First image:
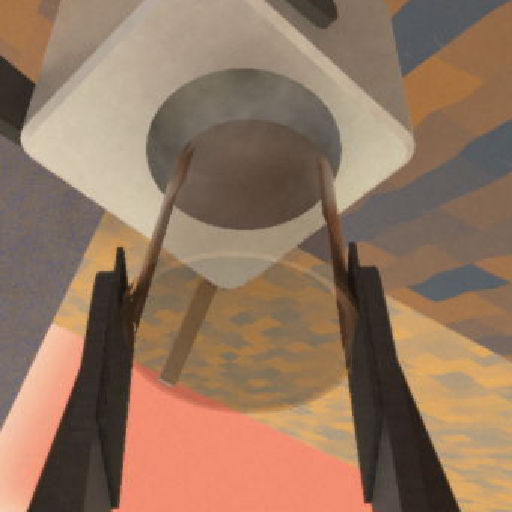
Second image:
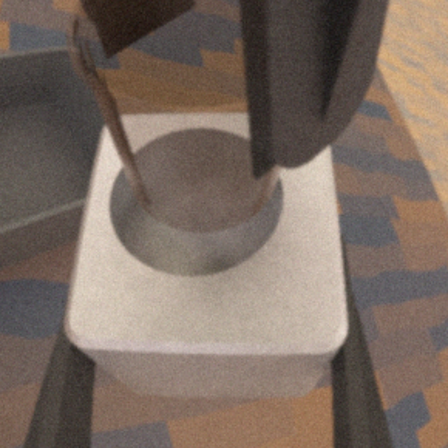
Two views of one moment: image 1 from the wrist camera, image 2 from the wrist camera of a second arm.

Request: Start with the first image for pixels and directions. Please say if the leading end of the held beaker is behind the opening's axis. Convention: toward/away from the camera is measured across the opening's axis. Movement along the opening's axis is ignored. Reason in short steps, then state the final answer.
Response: The first image: leading end at [252, 186], opening at [243, 155]
The second image: leading end at [203, 167], opening at [195, 194]
Let g be the gap along the axis, d the offset away from the first image's camera, and s the offset to the right in the first image
s ≈ 1.7 mm
In the first image it looks 5.8 mm out along the axis: 0.58 g + 0.81 d - 0.01 s = 5.8
In the second image it looks 2.7 mm across the axis (right is positive): 0.86 d - 0.51 s = 2.7
Solving: g = 4.2 mm, d = 4.1 mm
=> yes
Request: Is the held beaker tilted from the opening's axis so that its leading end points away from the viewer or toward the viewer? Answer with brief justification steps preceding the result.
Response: Leading end at [252, 186]
30 mm back along its center line: [242, 302]
If it were straight, that would be at [251, 295]
The difference has a component of 6.7 px away from the viewer
At about 4.29 px/mm, that's 6.7 / 4.29 = 1.6 mm
Its rear end leans asin(1.6 / 30) = 3° that way, so its leading end points toward the viewer
=> toward
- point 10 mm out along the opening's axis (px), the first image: [243, 187]
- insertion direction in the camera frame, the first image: [0.01, -0.71, 0.71]
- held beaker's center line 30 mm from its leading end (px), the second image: [201, 56]
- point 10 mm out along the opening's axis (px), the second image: [189, 166]
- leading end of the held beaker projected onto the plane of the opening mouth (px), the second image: [204, 178]
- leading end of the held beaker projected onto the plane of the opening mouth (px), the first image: [252, 172]
